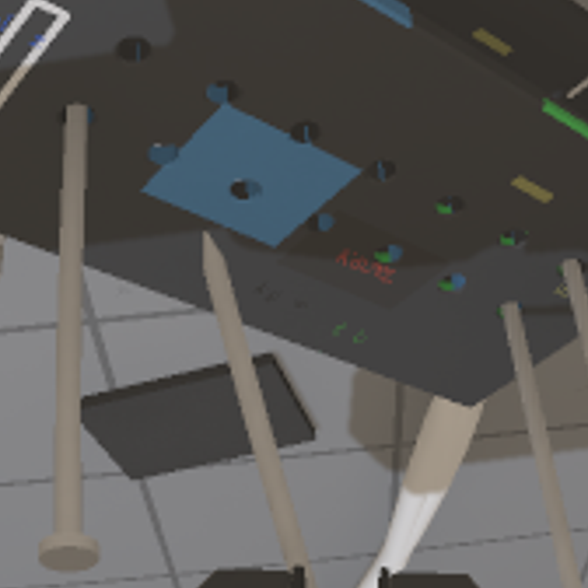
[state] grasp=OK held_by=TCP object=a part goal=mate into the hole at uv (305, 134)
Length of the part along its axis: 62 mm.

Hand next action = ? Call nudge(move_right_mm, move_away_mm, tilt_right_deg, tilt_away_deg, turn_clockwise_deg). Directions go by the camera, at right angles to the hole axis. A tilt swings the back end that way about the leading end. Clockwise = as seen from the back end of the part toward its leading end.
nudge(9.3, -0.5, -10, -18, 0)
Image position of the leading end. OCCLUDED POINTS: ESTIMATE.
[205, 231]
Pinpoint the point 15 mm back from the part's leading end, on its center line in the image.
[251, 400]
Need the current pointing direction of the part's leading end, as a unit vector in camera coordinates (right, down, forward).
[-0.29, -0.93, 0.22]
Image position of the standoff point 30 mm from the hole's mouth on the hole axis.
[342, 428]
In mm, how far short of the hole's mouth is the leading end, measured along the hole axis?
9.7 mm
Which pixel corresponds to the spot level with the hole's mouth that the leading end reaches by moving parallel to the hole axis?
[201, 147]
